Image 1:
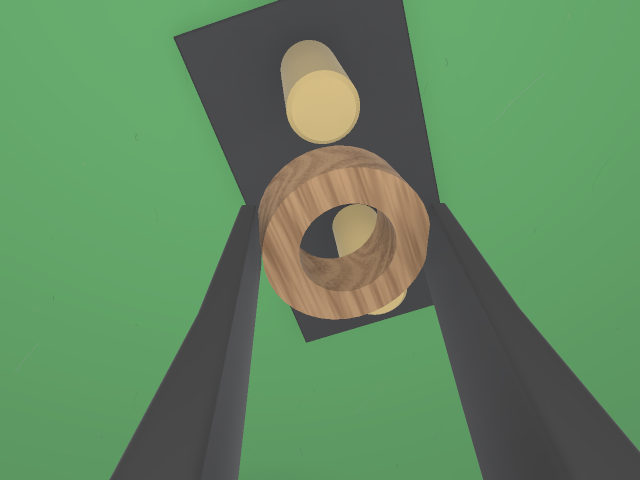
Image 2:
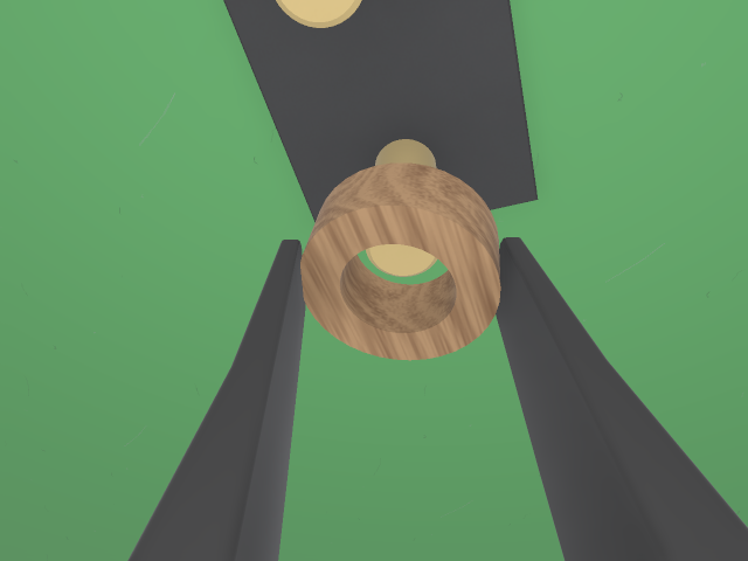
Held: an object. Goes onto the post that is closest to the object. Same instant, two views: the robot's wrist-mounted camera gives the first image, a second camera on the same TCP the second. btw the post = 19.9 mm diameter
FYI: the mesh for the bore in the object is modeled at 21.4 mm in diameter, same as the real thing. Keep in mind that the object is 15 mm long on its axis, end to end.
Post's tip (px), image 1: (323, 109)
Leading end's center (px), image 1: (334, 219)
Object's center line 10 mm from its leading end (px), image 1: (343, 239)
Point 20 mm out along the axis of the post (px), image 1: (333, 135)
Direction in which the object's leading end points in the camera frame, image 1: [-0.19, -0.46, 0.87]
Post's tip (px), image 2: (403, 249)
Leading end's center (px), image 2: (405, 243)
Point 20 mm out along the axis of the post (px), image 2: (401, 297)
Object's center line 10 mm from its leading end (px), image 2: (400, 275)
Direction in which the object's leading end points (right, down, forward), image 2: [0.14, -0.64, 0.76]
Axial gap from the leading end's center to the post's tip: 26.2 mm
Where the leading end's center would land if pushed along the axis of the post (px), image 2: (407, 183)
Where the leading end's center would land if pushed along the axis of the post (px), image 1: (322, 175)

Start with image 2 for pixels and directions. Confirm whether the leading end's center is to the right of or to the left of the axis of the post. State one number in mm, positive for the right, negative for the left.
0.6

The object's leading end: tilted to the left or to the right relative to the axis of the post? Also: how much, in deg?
Right, 5°

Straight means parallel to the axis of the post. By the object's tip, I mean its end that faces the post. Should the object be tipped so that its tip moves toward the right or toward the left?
Its tip should move toward the left.

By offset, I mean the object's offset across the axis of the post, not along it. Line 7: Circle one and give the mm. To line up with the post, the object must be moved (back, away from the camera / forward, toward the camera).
Back, away from the camera, 18.8 mm

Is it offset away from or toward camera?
Toward

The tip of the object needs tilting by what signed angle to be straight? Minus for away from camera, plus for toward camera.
-3°

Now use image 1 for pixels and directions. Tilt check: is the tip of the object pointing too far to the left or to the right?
left
